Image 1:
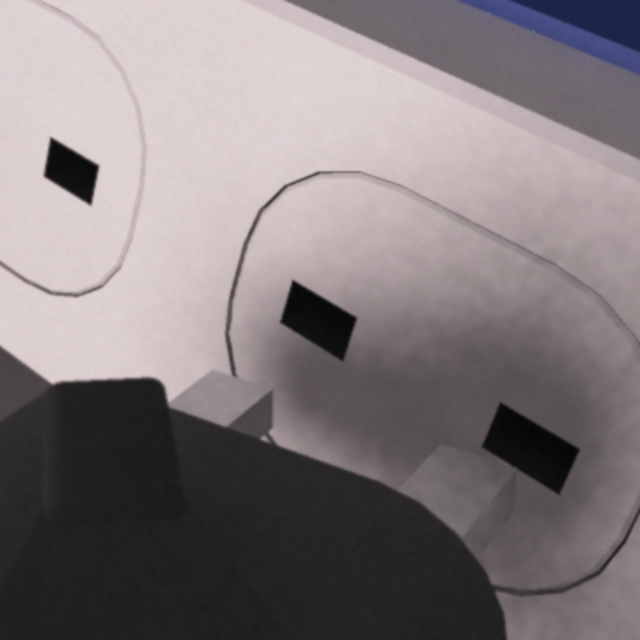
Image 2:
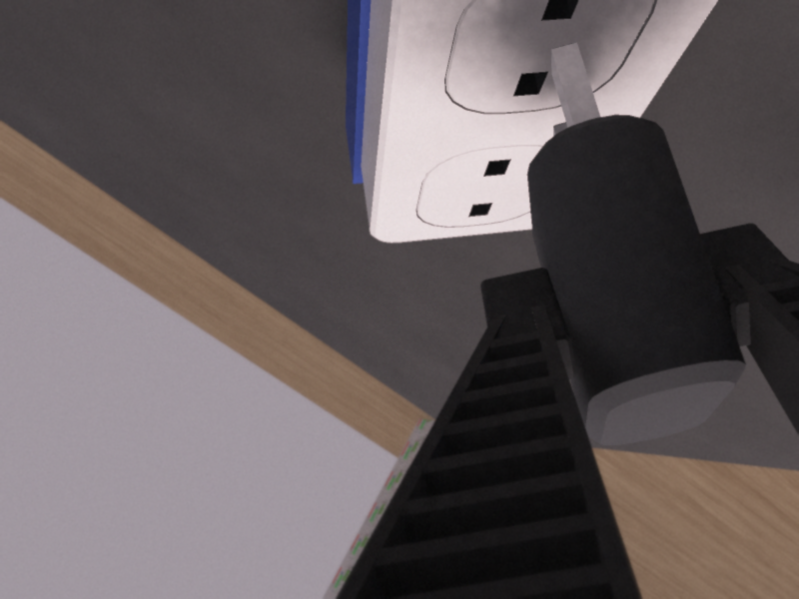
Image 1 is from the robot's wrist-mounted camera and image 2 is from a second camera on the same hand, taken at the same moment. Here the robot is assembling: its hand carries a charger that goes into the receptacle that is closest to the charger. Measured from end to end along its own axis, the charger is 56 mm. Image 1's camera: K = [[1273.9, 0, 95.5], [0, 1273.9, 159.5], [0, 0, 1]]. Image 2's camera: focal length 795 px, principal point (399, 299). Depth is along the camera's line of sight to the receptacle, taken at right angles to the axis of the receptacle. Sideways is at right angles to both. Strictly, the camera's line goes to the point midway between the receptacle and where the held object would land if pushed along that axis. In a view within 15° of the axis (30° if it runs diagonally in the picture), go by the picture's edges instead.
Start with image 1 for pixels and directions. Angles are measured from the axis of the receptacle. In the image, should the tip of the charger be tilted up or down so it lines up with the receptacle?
down

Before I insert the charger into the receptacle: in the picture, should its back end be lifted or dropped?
Lifted

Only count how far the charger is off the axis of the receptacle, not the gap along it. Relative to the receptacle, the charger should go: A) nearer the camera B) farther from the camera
A

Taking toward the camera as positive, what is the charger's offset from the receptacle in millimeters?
-1.4 mm

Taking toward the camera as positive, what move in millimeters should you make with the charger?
1.4 mm

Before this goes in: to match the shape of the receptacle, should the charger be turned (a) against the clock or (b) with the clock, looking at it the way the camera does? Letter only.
b

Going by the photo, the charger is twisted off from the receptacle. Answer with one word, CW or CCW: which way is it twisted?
CCW
